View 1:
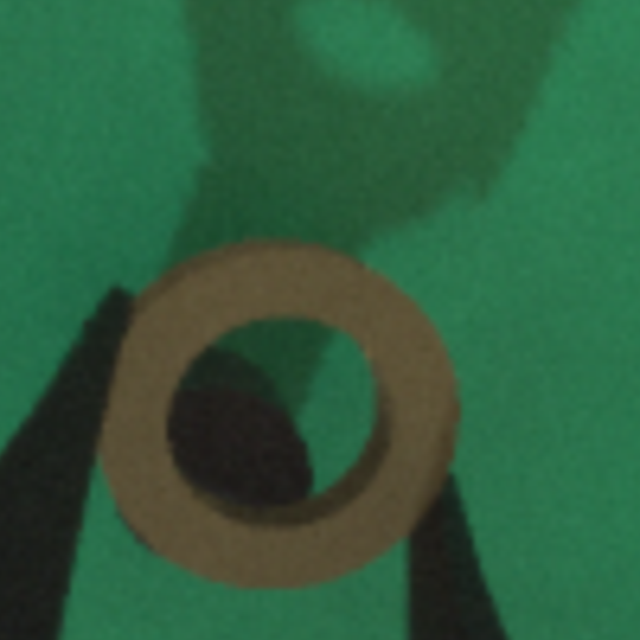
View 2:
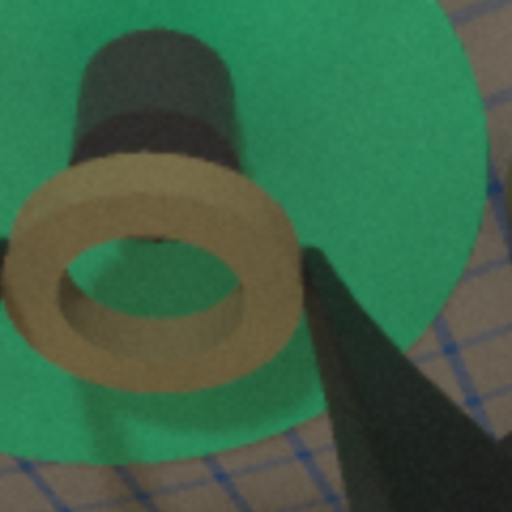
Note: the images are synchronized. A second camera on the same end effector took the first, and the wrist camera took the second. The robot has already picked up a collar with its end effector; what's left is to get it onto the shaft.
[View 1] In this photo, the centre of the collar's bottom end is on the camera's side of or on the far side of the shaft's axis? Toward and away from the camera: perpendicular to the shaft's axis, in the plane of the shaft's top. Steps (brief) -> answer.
View 1: leading end at (268, 406), shaft at (212, 480)
View 2: leading end at (154, 259), shaft at (154, 178)
Let g be the gap along the axis, d the offset away from view 1's camera, and s the offset to the right in view 1
s ≈ 7.8 mm
In view 1 it looks -5.8 mm out along the axis: 0.33 g + 0.94 d - 0.06 s = -5.8
In view 2 it looks 10.1 mm out along the axis: 0.62 g - 0.49 d + 0.62 s = 10.1
Solving: g = 3.1 mm, d = -6.8 mm
So: camera's side
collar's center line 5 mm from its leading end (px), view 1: (277, 418)
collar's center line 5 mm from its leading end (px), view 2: (152, 288)
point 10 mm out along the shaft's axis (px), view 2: (152, 232)
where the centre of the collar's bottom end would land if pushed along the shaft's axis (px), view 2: (155, 243)
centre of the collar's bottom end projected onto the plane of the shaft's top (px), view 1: (264, 398)
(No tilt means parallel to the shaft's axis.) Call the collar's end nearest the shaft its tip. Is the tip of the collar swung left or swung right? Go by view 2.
It's swung right.
